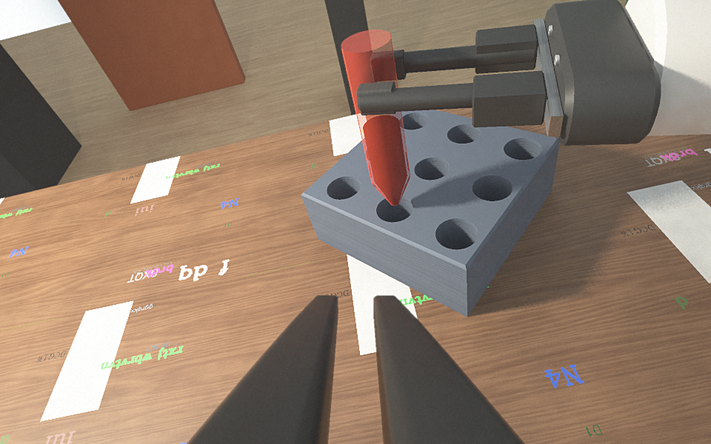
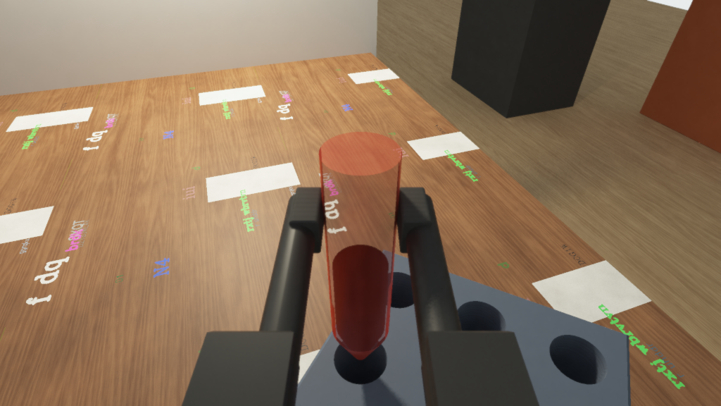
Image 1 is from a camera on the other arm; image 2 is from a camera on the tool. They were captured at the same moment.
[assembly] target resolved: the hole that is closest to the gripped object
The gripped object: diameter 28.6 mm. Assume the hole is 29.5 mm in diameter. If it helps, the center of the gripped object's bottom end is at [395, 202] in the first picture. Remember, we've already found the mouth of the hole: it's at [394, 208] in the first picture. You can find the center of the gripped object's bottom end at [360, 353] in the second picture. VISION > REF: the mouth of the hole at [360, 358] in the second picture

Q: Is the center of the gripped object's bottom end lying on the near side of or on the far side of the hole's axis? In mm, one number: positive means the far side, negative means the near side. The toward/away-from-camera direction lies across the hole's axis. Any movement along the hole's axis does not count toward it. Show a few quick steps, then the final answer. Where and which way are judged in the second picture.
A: The second picture: lower end at [360, 353], hole at [360, 358]
The first picture: lower end at [395, 202], hole at [394, 208]
Let g be the gap along the axis, d the offset away from the second picture's camera, and s the offset to the right in the second picture
s ≈ 0.0 mm
In the second picture it looks 2.3 mm out along the axis: 0.5 g + 0.86 d = 2.3
In the first picture it looks 4.3 mm out along the axis: 0.72 g + 0.19 d + 0.67 s = 4.3
Solving: g = 6.2 mm, d = -0.9 mm
=> -0.9
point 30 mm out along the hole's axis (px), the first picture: [389, 179]
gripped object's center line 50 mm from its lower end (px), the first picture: [385, 150]
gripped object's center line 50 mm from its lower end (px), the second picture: [360, 294]
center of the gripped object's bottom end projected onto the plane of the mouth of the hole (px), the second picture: [360, 359]
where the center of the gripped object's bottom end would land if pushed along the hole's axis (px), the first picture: [396, 208]
